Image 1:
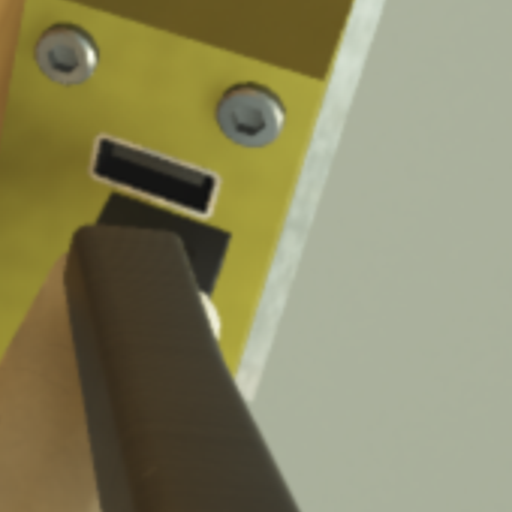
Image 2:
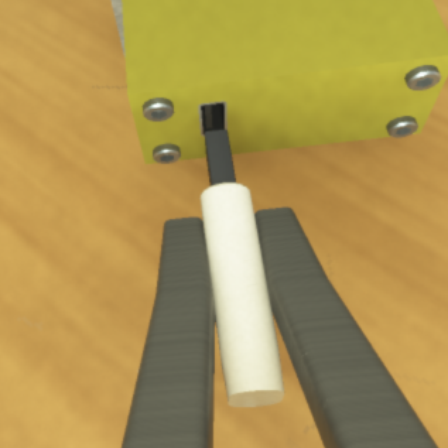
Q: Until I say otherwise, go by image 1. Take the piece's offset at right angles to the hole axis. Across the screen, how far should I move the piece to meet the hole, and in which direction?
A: 3 mm to the left
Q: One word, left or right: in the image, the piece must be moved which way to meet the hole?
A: left
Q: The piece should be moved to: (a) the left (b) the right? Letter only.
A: a
